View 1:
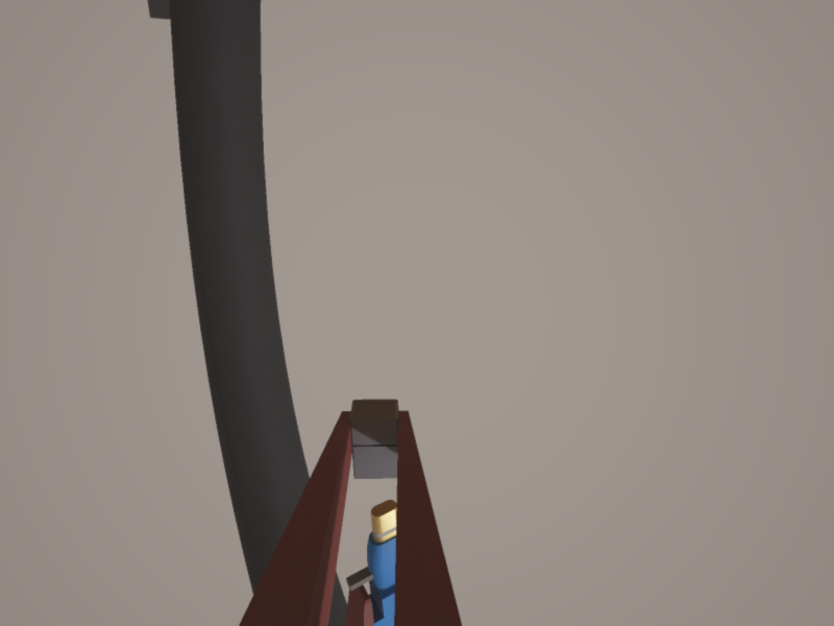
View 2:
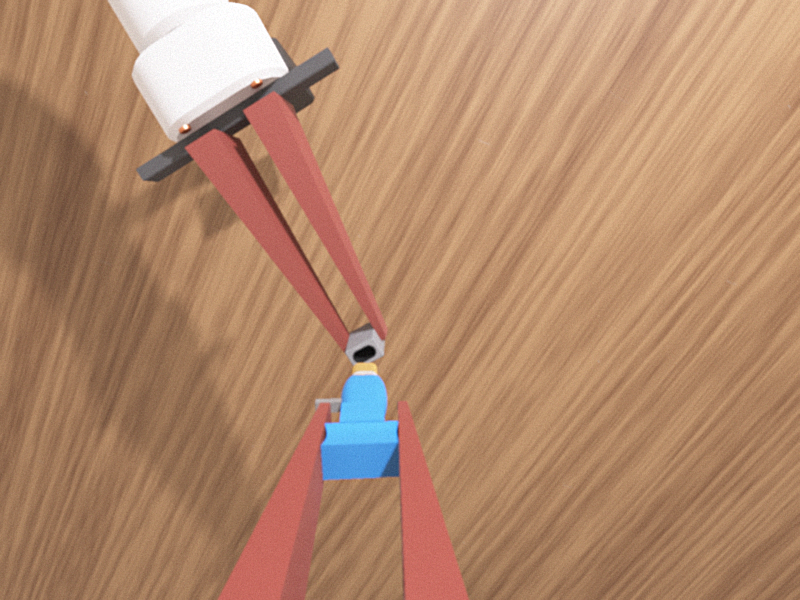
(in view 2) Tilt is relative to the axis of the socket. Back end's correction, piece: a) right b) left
b
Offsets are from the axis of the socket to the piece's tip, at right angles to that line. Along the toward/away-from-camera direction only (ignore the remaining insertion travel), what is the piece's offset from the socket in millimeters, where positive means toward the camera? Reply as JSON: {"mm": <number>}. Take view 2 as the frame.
{"mm": 2}
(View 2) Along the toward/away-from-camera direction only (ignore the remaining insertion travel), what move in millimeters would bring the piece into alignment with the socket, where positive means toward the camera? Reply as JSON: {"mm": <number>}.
{"mm": -2}
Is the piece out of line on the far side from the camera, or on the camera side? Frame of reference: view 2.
On the camera side, 2 mm.
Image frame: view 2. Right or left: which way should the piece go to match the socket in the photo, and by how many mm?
Left, 1 mm
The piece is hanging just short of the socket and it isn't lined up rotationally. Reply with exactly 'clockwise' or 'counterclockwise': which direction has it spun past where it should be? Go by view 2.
clockwise
